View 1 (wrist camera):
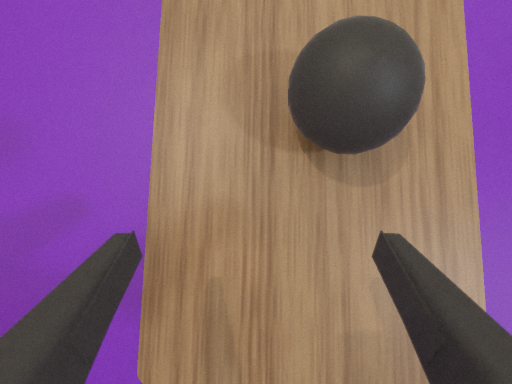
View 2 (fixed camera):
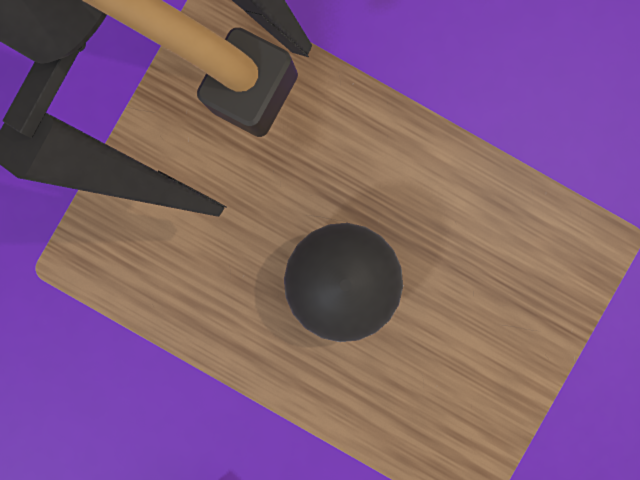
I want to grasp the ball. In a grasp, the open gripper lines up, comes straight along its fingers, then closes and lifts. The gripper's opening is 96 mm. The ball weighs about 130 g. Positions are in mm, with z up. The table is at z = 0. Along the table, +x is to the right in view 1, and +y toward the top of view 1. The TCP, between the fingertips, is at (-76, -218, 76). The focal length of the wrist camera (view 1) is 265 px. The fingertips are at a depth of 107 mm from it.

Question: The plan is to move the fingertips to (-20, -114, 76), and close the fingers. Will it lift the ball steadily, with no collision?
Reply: No

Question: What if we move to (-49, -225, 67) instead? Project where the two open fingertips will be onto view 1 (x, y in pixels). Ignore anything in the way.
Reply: (209, 257) and (429, 258)

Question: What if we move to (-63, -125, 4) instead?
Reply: (207, 103) and (341, 103)

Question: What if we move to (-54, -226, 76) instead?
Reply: (192, 263) and (431, 264)

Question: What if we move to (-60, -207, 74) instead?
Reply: (180, 216) and (411, 216)

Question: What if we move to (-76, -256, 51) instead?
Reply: (157, 319) and (356, 319)

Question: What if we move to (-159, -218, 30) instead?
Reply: (31, 237) and (196, 237)

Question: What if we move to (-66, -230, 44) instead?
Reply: (183, 261) and (368, 261)

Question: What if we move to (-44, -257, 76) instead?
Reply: (214, 345) and (462, 345)
